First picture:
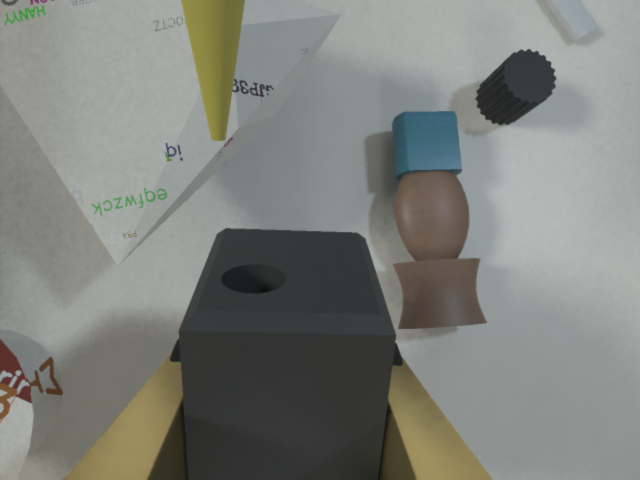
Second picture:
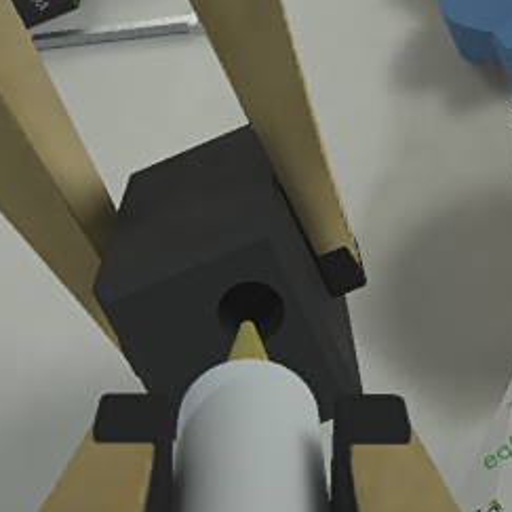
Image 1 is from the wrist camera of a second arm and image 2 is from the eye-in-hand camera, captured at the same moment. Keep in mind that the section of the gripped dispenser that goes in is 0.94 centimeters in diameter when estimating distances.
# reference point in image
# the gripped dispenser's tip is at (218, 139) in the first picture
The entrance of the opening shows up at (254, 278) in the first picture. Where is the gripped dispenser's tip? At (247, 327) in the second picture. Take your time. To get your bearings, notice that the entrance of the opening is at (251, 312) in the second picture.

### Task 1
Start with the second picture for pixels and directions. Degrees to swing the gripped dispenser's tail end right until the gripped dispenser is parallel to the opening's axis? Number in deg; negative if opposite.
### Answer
-1

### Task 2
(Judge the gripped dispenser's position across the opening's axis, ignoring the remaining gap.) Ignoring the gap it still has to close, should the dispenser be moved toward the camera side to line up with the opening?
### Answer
No

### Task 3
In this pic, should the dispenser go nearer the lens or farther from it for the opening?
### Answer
Farther

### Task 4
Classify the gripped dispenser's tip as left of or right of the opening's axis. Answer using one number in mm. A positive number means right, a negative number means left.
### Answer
-0.5
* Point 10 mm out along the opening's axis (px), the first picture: (254, 222)
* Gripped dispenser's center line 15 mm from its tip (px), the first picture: (213, 15)
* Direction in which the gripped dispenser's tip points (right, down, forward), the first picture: [-0.04, 0.92, 0.38]
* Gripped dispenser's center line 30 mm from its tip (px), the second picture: (249, 456)
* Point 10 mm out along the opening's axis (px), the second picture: (251, 342)
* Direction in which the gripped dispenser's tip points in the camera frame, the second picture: [-0.05, -0.32, 0.95]
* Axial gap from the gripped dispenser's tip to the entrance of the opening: 25.3 mm
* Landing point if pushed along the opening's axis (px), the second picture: (248, 252)
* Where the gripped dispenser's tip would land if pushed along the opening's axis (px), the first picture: (222, 306)
